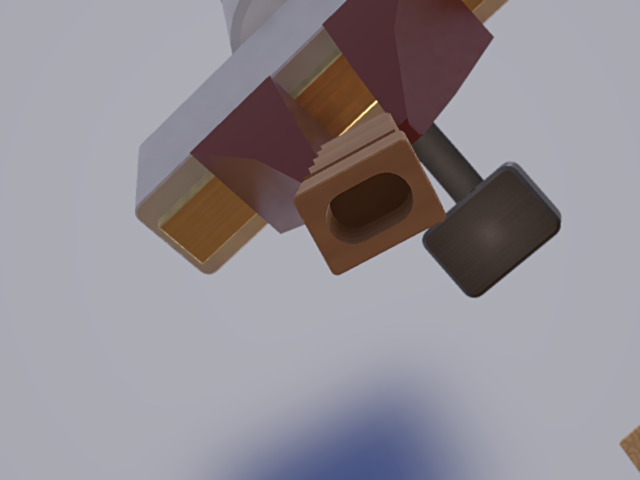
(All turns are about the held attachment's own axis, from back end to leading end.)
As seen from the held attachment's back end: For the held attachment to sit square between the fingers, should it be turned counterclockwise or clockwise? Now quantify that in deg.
14.6 degrees clockwise
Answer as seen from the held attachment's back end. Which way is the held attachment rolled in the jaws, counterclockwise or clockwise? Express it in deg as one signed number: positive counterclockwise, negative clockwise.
14.6
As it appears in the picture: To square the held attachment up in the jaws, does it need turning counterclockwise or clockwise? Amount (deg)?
14.6 degrees counterclockwise
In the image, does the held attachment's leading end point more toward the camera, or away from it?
toward
